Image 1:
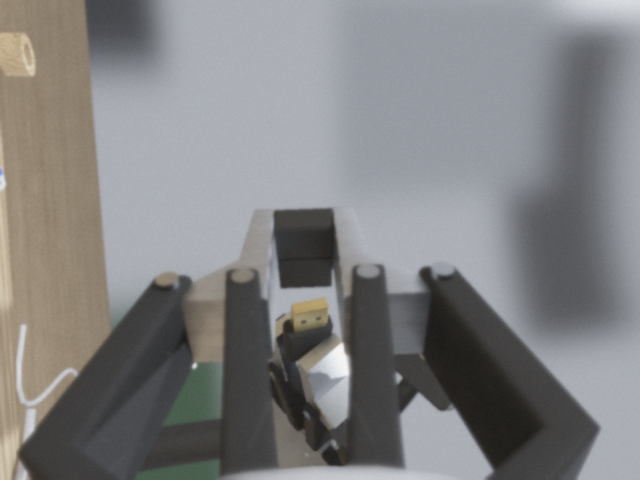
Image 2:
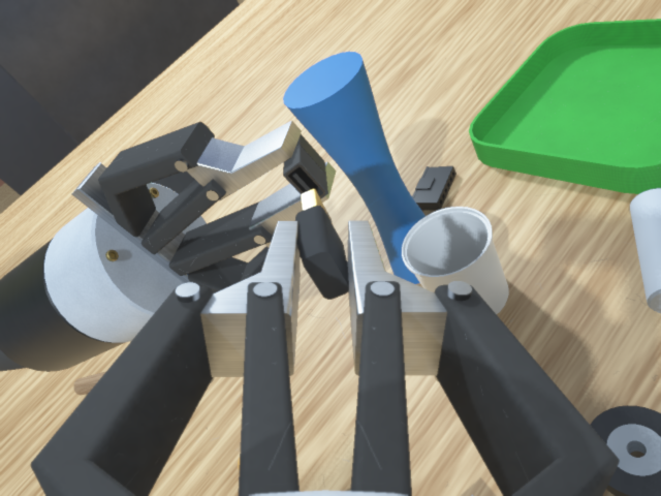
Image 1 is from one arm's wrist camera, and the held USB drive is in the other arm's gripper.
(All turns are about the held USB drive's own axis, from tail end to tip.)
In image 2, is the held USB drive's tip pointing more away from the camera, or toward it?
Away

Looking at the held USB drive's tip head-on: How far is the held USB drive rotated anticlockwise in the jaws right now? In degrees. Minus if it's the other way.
-24

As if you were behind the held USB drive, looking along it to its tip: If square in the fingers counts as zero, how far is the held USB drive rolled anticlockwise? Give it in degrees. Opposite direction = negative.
24

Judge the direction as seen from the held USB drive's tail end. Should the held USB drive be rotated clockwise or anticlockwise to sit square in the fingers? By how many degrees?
Clockwise, 24°

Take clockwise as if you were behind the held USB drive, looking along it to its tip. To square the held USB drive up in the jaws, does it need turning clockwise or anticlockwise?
Clockwise
